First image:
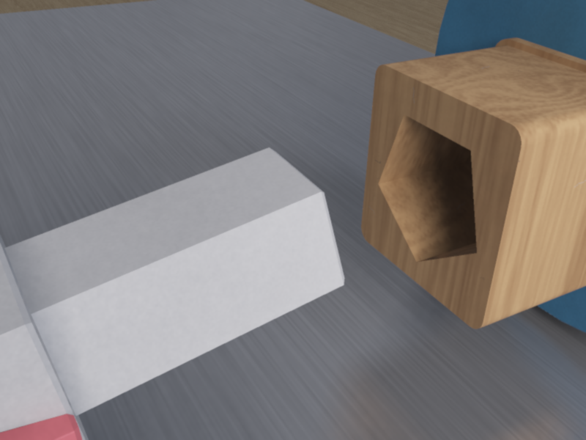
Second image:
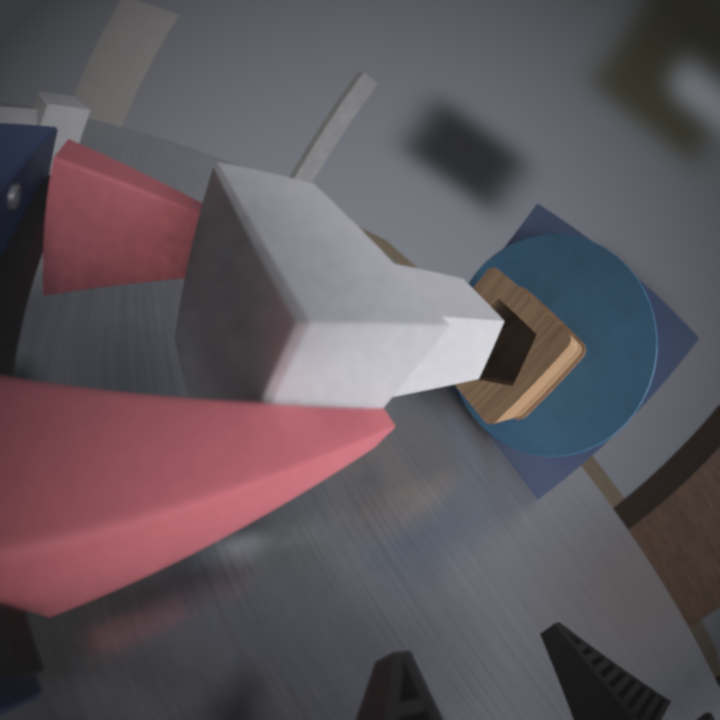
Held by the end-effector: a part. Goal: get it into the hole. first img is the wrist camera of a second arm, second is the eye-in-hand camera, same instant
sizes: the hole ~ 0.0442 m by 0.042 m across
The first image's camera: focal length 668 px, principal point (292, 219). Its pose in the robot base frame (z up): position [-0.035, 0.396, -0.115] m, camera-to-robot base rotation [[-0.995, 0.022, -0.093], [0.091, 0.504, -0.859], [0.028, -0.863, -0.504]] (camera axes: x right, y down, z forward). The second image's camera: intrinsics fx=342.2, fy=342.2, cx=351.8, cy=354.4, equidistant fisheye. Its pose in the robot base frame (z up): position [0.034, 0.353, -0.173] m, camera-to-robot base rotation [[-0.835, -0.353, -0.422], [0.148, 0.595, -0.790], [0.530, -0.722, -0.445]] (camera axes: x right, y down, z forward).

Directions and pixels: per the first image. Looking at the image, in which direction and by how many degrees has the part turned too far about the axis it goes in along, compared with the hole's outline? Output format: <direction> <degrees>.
clockwise 3.0
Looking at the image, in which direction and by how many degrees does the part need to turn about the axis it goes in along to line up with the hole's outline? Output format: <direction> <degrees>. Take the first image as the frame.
counterclockwise 3.0
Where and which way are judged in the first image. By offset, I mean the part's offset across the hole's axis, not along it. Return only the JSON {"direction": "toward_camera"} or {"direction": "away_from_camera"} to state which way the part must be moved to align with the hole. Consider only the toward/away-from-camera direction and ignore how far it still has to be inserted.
{"direction": "away_from_camera"}
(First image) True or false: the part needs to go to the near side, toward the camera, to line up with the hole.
False
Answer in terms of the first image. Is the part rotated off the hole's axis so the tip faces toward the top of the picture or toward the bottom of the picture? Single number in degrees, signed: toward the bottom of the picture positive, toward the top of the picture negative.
-8.1
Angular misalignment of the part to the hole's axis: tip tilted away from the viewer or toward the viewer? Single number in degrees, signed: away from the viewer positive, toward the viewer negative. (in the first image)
-4.5
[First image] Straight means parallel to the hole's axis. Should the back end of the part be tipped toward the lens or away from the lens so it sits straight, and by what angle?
Toward the lens, 4.5°
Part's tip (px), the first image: (303, 221)
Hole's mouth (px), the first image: (426, 193)
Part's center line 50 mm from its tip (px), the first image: (116, 303)
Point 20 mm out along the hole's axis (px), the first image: (368, 209)
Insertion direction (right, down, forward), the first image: [0.87, -0.23, 0.44]
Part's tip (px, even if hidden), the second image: (459, 330)
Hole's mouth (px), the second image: (493, 344)
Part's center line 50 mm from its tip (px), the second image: (366, 330)
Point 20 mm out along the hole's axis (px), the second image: (477, 339)
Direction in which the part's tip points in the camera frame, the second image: [0.77, -0.05, 0.64]
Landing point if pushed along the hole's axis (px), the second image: (495, 341)
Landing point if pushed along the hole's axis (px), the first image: (427, 188)
